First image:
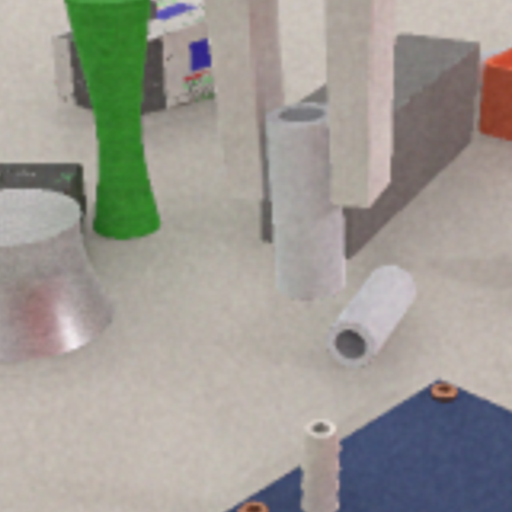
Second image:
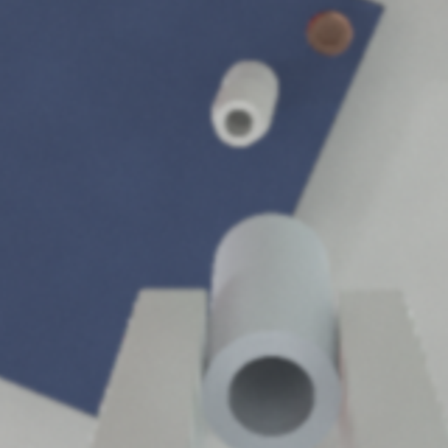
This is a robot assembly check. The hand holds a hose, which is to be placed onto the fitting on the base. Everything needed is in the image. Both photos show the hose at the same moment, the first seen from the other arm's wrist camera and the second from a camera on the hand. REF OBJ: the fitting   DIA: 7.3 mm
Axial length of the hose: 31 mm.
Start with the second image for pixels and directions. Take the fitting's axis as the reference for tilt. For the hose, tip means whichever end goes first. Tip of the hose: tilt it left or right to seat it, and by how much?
Right by 3.8°
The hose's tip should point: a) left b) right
b
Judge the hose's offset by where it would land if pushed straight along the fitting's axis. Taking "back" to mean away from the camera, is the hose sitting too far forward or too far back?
too far back
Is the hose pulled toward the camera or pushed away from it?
pushed
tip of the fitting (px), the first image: (321, 428)
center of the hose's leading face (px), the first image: (311, 285)
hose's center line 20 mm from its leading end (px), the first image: (305, 178)
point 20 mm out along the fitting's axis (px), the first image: (322, 332)
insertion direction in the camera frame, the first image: [0.02, 0.82, 0.57]
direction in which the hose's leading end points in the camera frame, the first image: [0.08, 0.84, 0.54]
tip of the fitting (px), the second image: (238, 123)
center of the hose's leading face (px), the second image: (271, 267)
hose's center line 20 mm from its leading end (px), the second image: (271, 344)
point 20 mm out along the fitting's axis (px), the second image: (222, 172)
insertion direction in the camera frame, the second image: [0.07, -0.22, 0.97]
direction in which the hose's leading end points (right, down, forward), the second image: [0.00, -0.22, 0.98]
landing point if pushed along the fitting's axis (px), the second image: (284, 198)
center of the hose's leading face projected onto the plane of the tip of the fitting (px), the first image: (310, 396)
